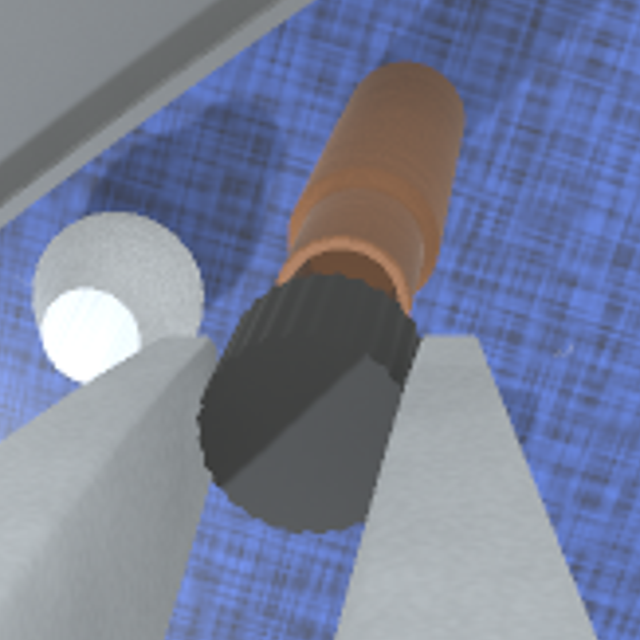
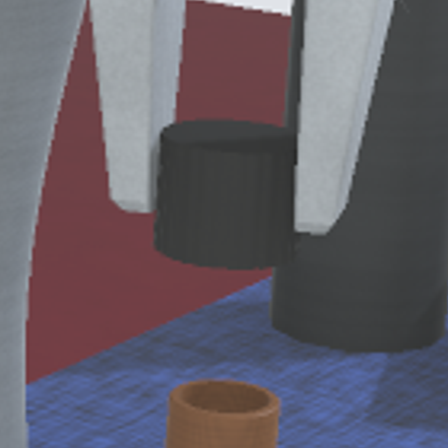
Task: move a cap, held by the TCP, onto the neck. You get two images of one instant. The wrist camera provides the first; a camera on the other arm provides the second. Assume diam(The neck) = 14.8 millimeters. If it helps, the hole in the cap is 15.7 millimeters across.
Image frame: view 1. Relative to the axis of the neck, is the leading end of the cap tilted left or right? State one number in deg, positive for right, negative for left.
0.0

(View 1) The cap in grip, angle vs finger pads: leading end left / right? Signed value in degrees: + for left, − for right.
0.0

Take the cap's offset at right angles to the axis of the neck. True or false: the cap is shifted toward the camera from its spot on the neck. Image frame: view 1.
True

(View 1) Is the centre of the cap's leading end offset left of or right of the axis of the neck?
right
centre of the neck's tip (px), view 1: (342, 302)
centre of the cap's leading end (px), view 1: (327, 368)
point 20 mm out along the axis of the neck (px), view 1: (317, 376)
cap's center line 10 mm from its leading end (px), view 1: (313, 411)
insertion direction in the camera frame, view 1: [0.00, -0.42, 0.91]
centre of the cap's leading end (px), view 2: (226, 248)
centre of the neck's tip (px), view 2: (224, 397)
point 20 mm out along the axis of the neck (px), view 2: (235, 251)
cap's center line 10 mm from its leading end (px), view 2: (231, 174)
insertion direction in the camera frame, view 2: [-0.08, 0.99, 0.14]
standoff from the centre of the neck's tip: 21 mm
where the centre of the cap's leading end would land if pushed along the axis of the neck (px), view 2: (214, 398)
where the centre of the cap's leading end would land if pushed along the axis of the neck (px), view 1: (352, 293)
